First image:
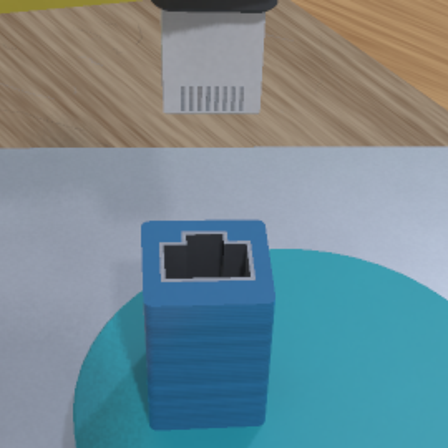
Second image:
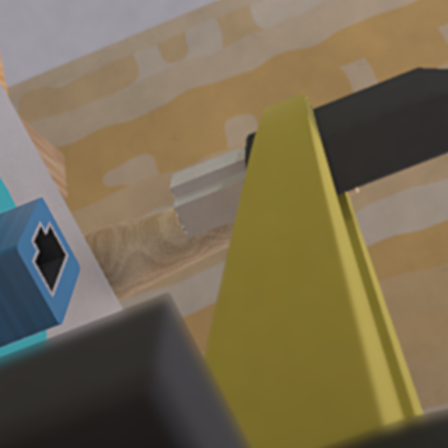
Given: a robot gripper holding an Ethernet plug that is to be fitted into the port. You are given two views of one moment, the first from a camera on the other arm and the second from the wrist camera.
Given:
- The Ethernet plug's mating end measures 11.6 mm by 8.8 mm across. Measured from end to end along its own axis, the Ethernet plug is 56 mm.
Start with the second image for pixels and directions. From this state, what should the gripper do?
It's lined up and straight, so push it straight in.
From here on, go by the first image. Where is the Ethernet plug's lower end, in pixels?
(210, 98)
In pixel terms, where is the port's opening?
(206, 261)
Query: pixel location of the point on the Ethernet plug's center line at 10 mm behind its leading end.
(211, 25)
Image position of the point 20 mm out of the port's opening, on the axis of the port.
(208, 146)
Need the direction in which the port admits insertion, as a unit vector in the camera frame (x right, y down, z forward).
[-0.09, 0.64, 0.76]
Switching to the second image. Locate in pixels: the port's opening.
(50, 258)
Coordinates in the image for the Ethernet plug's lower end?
(183, 206)
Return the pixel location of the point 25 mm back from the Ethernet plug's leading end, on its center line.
(308, 157)
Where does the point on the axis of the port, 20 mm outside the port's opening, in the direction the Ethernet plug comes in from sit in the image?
(147, 220)
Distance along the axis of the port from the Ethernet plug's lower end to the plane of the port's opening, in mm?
27.2 mm
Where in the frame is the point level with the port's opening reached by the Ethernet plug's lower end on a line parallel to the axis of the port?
(51, 258)
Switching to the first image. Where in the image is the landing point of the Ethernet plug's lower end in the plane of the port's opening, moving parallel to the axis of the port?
(207, 261)
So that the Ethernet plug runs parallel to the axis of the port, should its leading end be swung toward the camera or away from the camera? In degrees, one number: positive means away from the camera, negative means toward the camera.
0
